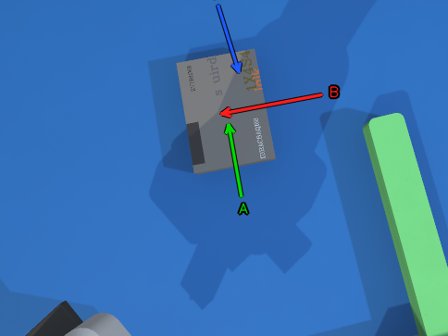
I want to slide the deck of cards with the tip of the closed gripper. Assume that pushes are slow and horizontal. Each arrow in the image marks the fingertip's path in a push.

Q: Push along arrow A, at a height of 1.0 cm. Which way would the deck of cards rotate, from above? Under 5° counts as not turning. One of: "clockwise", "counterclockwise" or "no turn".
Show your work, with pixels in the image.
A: The push goes from (241, 196) to (228, 125).
In the image, it goes mostly up.
The center of mass is at (226, 111).
The push's line passes through the center of mass.
Pushing up, through the center of mass, slides it with almost no turn.
Answer: no turn
